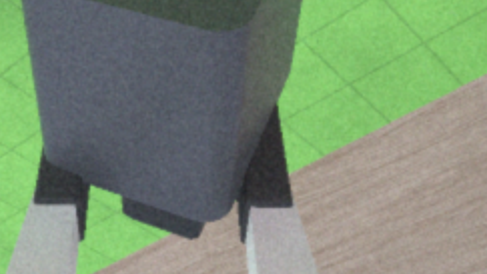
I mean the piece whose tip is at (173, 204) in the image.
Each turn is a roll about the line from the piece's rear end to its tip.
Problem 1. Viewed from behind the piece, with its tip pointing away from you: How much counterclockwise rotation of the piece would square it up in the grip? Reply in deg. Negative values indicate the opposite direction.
22
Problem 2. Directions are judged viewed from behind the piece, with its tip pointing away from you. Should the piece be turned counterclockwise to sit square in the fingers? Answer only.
Yes
